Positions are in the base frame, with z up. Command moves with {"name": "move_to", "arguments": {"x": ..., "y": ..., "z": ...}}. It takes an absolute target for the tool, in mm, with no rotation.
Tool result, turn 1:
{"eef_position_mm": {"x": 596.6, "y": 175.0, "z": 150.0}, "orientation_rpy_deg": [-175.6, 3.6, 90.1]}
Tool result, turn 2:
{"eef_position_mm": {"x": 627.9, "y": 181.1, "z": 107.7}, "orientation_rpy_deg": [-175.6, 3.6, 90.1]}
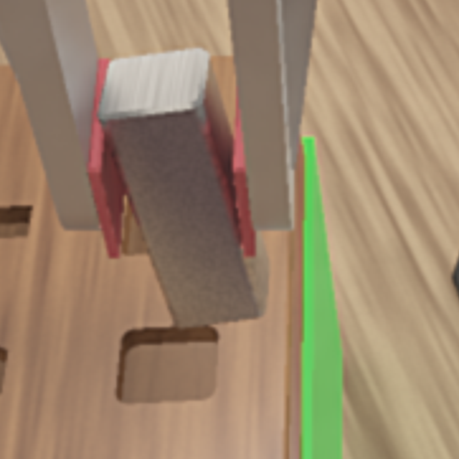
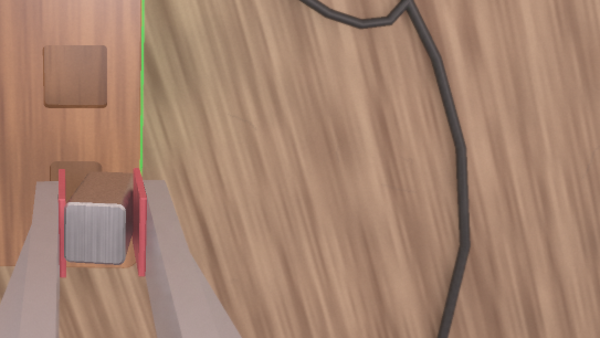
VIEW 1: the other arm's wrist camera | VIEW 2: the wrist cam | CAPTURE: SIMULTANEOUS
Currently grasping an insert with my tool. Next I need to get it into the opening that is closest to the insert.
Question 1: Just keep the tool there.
{"name": "move_to", "arguments": {"x": 627.9, "y": 181.1, "z": 107.7}}
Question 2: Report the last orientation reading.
[-175.6, 3.6, 90.1]
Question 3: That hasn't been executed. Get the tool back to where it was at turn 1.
{"name": "move_to", "arguments": {"x": 596.6, "y": 175.0, "z": 150.0}}
